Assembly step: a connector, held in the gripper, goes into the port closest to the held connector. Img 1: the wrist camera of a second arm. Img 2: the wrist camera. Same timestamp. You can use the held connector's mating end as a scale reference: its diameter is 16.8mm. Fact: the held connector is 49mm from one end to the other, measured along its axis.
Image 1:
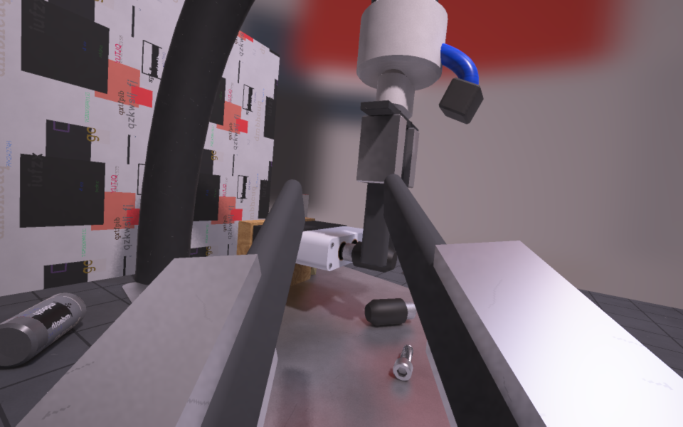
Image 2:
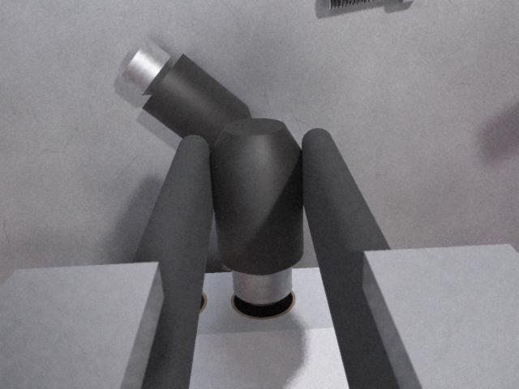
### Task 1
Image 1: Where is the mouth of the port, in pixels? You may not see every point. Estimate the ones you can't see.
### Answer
(342, 250)
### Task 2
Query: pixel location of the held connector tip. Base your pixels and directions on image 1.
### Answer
(344, 251)
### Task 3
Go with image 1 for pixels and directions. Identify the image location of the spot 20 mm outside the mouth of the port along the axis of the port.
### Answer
(361, 254)
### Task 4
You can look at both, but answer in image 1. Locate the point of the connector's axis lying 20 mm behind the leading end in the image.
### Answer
(363, 254)
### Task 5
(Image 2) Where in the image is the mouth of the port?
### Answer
(263, 299)
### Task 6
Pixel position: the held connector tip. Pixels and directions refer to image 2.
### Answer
(263, 293)
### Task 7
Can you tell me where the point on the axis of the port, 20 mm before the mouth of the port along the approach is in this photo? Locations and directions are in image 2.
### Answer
(259, 238)
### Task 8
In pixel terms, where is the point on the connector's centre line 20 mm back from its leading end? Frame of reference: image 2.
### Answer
(259, 231)
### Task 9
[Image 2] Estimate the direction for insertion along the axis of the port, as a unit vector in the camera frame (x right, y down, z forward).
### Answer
[0.05, 0.91, 0.40]
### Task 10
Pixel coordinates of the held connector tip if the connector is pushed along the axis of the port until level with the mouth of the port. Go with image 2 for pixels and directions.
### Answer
(263, 299)
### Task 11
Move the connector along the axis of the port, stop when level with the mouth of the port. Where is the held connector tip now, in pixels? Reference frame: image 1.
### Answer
(342, 250)
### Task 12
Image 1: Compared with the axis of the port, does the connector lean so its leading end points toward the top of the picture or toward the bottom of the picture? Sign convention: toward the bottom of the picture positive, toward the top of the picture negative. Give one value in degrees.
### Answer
0
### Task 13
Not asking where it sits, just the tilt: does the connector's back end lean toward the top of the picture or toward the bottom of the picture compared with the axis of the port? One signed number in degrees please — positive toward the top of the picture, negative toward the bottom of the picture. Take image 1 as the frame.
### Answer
0
